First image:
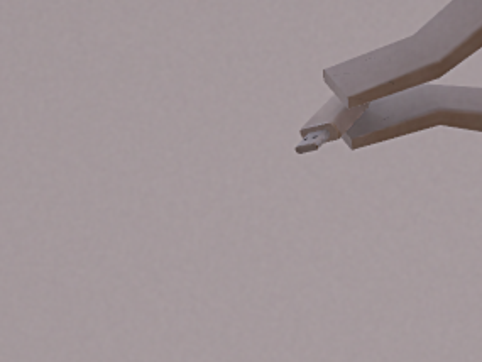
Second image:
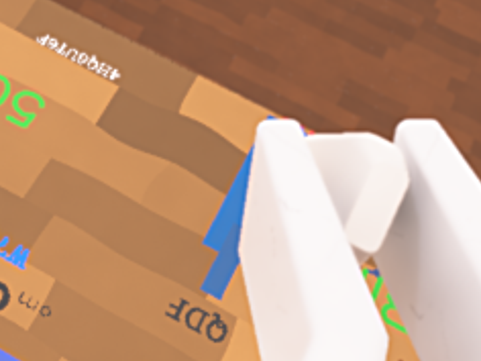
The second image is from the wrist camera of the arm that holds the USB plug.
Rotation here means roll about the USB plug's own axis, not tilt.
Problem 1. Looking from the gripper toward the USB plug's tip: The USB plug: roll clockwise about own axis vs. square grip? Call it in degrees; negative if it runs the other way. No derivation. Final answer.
+27
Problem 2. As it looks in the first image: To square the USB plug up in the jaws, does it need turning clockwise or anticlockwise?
Clockwise
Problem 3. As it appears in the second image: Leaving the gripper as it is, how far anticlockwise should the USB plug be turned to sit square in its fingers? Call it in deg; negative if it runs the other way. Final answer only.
+27
